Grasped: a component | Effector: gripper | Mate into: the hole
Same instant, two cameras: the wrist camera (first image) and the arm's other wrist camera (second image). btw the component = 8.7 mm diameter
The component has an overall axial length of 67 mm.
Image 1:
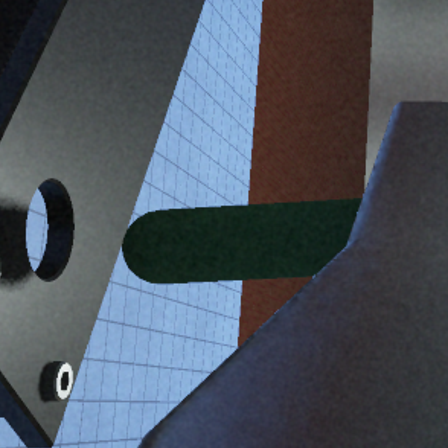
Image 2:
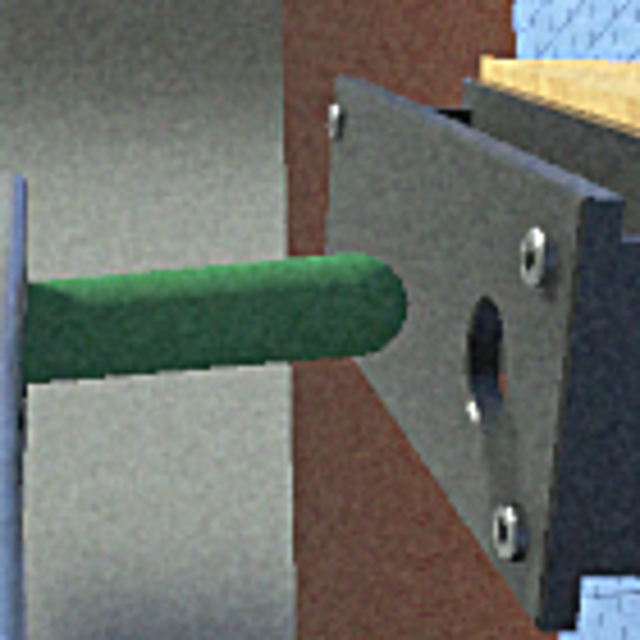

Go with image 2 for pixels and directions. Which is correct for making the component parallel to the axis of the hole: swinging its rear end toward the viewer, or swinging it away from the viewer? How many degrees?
1° toward

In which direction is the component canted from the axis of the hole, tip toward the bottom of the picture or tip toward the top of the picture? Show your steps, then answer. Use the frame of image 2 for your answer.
Tip at (405, 300)
30 mm back along its center line: (48, 331)
If it were straight, that would be at (47, 292)
The difference has a component of 39.0 px toward the bottom of the picture
At about 11.87 px/mm, that's 39.0 / 11.87 = 3.3 mm
Its rear end leans asin(3.3 / 30) = 6° that way, so its tip points toward the top of the picture
So: up
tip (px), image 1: (127, 248)
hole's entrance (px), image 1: (51, 230)
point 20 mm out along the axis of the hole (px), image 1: (230, 231)
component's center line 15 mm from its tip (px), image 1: (252, 241)
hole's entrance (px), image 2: (484, 364)
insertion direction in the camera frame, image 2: [1.00, 0.02, -0.02]
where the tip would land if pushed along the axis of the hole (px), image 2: (485, 302)
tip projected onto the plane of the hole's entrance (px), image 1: (69, 248)
